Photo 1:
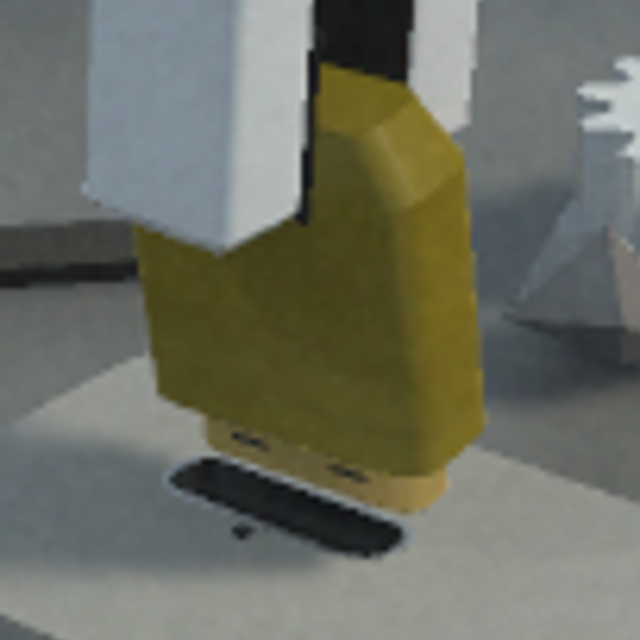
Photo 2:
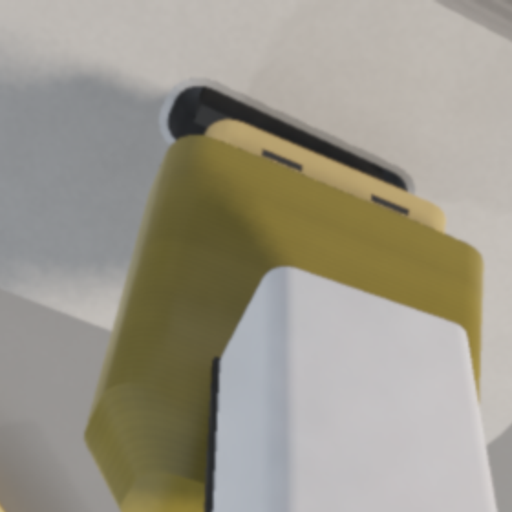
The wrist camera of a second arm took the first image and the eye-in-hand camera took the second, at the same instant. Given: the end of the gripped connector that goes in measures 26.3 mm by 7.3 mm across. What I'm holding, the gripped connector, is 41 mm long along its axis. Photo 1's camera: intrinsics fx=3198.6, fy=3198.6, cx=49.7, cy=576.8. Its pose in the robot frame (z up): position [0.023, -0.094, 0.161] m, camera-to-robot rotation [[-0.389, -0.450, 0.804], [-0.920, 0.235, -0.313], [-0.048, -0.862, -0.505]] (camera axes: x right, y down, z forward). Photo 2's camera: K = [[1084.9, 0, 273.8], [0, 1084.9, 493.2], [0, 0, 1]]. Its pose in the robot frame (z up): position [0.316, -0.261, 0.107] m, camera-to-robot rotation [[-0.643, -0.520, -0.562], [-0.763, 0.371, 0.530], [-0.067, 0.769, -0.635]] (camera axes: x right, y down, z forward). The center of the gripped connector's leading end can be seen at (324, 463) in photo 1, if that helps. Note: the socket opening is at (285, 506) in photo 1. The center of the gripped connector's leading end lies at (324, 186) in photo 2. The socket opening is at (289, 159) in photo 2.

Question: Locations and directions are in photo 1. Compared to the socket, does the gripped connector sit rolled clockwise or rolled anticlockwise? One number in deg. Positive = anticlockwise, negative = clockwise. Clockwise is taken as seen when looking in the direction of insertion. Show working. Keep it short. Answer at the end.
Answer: Across its leading end, its midline runs from (216, 427) to (437, 501)
Matched to the socket, that would run from (219, 425) to (434, 503)
So it's rolled about 2° anticlockwise
Answer: 2
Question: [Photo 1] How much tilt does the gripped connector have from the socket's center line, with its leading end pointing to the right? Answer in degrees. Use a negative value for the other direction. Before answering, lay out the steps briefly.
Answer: Leading end at (324, 463)
20 mm back along its center line: (304, 288)
If it were straight, that would be at (323, 275)
The difference has a component of 19.3 px to the left
At about 10.76 px/mm, that's 19.3 / 10.76 = 1.8 mm
Its back end leans asin(1.8 / 20) = 5° that way, so its leading end points to the right
Answer: 5
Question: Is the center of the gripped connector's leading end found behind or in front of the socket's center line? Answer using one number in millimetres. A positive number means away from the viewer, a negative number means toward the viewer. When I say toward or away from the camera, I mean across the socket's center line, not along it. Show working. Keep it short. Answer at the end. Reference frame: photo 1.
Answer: Photo 1: leading end at (324, 463), socket at (285, 506)
Photo 2: leading end at (324, 186), socket at (289, 159)
Let g be the gap along the axis, d the offset away from photo 1's camera, and s the offset to the right in photo 1
s ≈ 3.8 mm
In photo 1 it looks 4.1 mm out along the axis: 0.87 g + 0.49 d = 4.1
In photo 2 it looks 2.3 mm out along the axis: 0.55 g - 0.79 d - 0.26 s = 2.3
Solving: g = 5.1 mm, d = -0.6 mm
Answer: -0.6
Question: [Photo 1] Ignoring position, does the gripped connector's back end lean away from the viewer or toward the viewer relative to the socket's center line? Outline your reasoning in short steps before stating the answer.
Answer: Leading end at (324, 463)
20 mm back along its center line: (304, 288)
If it were straight, that would be at (323, 275)
The difference has a component of 10.4 px toward the viewer
At about 4.59 px/mm, that's 10.4 / 4.59 = 2.3 mm
Its back end leans asin(2.3 / 20) = 7° that way, so its leading end points away from the viewer
Answer: Toward
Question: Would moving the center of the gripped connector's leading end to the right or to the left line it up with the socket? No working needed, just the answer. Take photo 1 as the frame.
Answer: Left
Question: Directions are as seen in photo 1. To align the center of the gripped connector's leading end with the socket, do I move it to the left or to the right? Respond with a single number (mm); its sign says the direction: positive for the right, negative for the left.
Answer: -3.8
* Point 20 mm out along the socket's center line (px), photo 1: (283, 322)
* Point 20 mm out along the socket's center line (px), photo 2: (277, 282)
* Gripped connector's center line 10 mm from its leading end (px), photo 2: (314, 258)
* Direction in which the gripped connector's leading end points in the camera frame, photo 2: [0.13, -0.84, 0.52]
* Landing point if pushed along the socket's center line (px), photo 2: (326, 158)
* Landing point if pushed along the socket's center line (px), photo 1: (324, 509)
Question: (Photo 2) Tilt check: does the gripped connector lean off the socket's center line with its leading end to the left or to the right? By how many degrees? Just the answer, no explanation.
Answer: 3 deg right
